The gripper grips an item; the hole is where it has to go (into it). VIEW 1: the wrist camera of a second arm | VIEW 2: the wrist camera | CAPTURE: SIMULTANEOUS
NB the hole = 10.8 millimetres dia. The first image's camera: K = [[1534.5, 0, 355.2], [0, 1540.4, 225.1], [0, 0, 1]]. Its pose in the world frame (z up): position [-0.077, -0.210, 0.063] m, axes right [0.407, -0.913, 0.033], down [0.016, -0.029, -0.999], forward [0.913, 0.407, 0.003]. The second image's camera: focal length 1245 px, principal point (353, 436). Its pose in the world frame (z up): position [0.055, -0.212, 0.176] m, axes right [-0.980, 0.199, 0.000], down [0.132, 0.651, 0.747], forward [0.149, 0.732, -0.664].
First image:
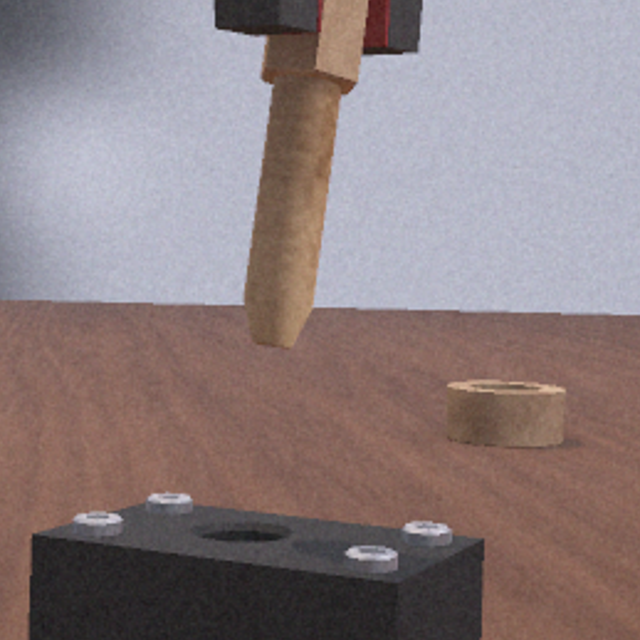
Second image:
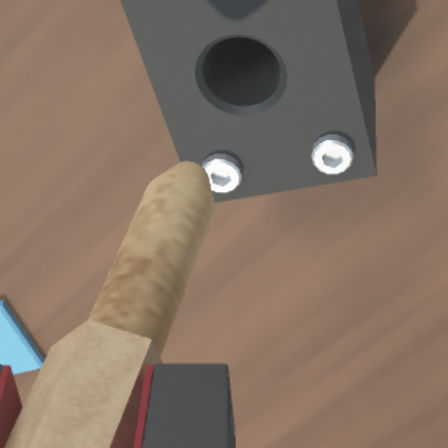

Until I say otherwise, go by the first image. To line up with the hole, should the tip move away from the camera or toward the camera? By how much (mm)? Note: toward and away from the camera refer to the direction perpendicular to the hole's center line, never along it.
toward, 4.1 mm
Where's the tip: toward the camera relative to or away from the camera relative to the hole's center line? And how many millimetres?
away, 4.1 mm
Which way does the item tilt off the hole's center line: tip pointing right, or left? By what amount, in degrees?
left, 6°
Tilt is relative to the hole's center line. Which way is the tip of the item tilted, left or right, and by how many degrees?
Left, 6 degrees
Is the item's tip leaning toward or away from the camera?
It's leaning toward the camera.
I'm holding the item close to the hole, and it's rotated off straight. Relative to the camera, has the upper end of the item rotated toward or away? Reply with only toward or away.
away
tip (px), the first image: (272, 345)
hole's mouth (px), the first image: (242, 531)
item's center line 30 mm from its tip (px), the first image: (304, 110)
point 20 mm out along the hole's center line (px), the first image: (248, 366)
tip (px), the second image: (190, 177)
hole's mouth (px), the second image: (241, 76)
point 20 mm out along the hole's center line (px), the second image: (231, 163)
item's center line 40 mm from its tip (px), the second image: (96, 406)
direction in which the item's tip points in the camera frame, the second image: [0.16, -0.74, 0.66]
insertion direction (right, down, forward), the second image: [0.00, -0.75, 0.66]
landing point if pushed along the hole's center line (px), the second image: (205, 78)
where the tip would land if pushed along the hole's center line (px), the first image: (266, 525)
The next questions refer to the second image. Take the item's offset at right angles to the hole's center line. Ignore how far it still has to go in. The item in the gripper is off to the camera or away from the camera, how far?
Away from the camera, 1.3 mm.
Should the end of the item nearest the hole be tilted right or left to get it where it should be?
left
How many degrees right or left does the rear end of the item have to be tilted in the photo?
9° right.
